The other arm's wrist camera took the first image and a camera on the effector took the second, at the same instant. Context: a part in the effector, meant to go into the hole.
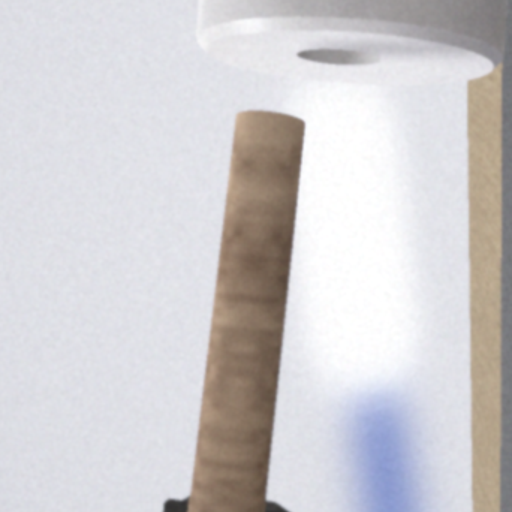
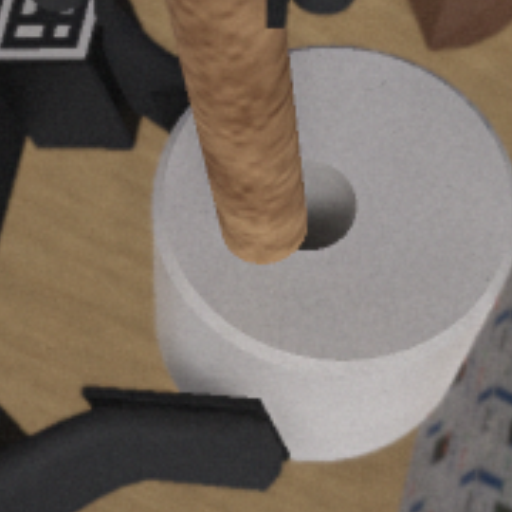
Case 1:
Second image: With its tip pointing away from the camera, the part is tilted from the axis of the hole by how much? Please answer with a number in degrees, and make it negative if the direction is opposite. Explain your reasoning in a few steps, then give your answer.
Tip at [264, 224]
30 mm back along its center line: [237, 72]
If it were straight, that would be at [285, 69]
The difference has a component of 8.5 px closer to the camera
At about 9.87 px/mm, that's 8.5 / 9.87 = 0.9 mm
Its tail end leans asin(0.9 / 30) = 2° that way, so its tip points farther from the camera
=> 2
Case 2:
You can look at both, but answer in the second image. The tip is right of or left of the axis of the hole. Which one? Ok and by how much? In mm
4.3 mm left
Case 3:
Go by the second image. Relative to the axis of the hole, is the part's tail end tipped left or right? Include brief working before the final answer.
Tip at [264, 224]
30 mm back along its center line: [237, 72]
If it were straight, that would be at [285, 69]
The difference has a component of 46.9 px left
At about 11.31 px/mm, that's 46.9 / 11.31 = 4.1 mm
Its tail end leans asin(4.1 / 30) = 8° that way, so its tip points right
=> Left
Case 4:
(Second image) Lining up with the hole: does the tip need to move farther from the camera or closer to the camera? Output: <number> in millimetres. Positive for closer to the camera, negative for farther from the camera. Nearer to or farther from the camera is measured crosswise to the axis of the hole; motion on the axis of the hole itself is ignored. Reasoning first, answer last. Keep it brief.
The second image: tip at [264, 224], hole at [306, 204]
The first image: tip at [271, 119], hole at [338, 57]
Let g be the gap along the axis, d the offset away from the second image's camera, and s the offset to the right in the second image
s ≈ -4.3 mm
In the second image it looks -2.8 mm out along the axis: 0.47 g + 0.88 d + 0.02 s = -2.8
In the first image it looks 8.7 mm out along the axis: 0.98 g - 0.01 d + 0.18 s = 8.7
Solving: g = 9.6 mm, d = -8.2 mm
=> -8.2
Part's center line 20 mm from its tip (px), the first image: [254, 270]
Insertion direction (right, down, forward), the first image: [0.06, -1.00, 0.00]
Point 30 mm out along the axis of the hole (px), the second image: [334, 57]
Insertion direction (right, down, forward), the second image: [0.02, 0.31, 0.95]
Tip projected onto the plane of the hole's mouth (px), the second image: [259, 262]
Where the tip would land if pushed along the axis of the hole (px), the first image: [275, 48]
